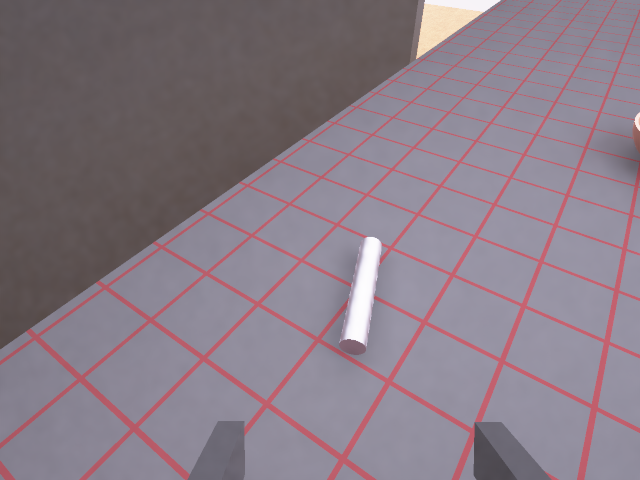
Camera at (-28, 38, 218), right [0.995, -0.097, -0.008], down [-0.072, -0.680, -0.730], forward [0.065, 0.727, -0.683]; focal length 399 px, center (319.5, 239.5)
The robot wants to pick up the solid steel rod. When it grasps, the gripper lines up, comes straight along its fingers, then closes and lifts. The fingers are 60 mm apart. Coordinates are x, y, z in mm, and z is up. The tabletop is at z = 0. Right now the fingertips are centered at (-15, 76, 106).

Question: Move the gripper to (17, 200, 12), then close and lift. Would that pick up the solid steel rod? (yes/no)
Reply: yes

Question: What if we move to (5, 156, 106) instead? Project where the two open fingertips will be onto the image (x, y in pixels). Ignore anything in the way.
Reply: (301, 237) and (446, 237)

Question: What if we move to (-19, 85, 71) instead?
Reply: (248, 457) and (425, 458)

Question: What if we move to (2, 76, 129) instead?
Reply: (303, 399) and (568, 399)
